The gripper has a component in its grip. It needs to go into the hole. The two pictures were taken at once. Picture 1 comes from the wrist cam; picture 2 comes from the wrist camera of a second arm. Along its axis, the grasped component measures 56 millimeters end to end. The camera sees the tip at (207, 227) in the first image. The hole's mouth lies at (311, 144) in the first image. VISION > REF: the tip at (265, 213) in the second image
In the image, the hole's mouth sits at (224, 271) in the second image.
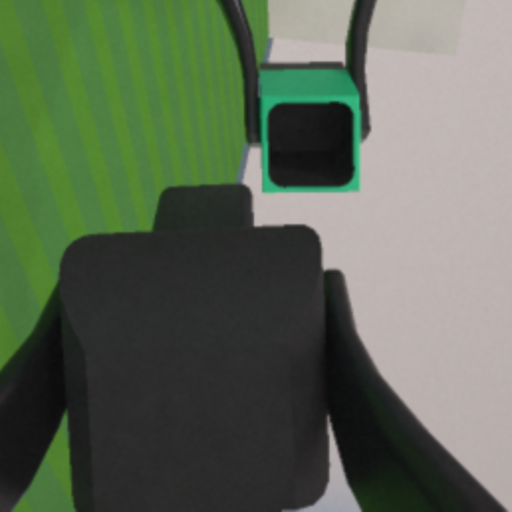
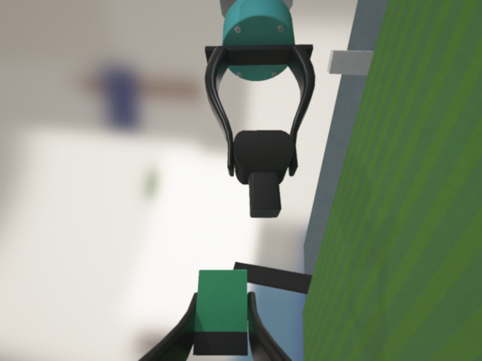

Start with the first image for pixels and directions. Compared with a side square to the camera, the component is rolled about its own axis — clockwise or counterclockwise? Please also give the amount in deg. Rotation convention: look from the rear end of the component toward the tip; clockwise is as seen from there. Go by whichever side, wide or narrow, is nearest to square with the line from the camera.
Counterclockwise, 7 degrees
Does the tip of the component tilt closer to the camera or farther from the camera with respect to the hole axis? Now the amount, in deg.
Closer, 1 degree
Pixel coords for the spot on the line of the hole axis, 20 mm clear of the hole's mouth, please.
(318, 176)
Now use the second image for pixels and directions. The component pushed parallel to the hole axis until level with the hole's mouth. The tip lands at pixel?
(267, 271)
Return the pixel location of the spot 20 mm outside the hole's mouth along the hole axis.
(225, 234)
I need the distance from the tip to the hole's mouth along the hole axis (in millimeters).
33.3 mm
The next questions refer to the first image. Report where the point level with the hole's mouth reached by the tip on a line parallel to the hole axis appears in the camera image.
(214, 166)
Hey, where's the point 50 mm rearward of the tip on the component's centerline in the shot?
(193, 401)
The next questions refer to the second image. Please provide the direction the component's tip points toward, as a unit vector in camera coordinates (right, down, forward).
[0.02, 0.90, -0.43]
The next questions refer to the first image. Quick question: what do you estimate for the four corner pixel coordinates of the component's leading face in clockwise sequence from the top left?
(161, 187), (249, 183), (253, 268), (165, 272)
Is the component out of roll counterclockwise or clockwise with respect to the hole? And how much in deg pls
Counterclockwise, 2 degrees
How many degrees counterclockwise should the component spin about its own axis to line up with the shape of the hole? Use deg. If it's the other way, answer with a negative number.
-2
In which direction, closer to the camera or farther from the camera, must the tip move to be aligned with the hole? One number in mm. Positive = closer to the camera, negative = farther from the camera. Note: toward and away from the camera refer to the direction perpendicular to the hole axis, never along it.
4.1
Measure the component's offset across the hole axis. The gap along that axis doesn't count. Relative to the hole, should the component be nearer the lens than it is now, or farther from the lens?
Nearer
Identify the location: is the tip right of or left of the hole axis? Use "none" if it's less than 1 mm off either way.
Left
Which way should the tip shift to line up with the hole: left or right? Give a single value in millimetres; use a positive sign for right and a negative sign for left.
23.7
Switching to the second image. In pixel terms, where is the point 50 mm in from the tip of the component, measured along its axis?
(260, 146)
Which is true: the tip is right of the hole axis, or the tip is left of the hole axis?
Right
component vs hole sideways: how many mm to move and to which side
23.5 mm, left
